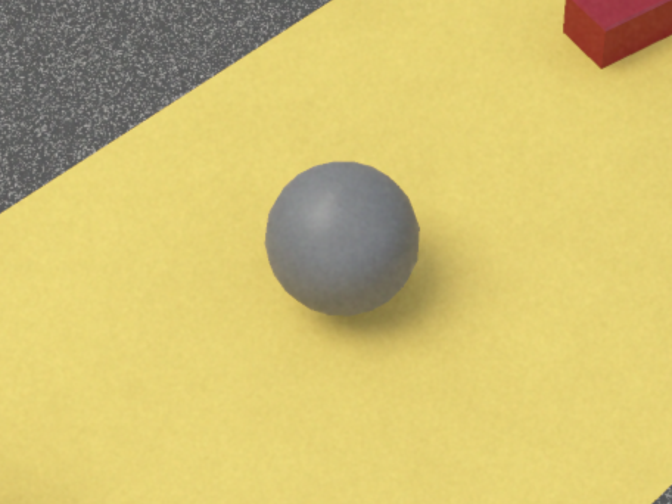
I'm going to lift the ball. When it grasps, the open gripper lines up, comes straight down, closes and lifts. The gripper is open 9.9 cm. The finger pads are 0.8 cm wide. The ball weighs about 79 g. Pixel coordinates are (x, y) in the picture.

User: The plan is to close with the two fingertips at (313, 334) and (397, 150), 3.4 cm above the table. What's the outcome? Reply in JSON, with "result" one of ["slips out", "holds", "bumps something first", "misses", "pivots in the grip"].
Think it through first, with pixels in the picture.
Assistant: Way in: clear.
The fingers overlap it by 2.9 cm from their tips.
Width at the pads: 6.1 cm
Once gripped, the pads press on it about 10° from head-on.
Weight: about 79 g
Center of mass: (342, 238), 0.7 cm horizontally from the middle of where it's gripped
The pads can hold that.
Answer: {"result": "holds"}
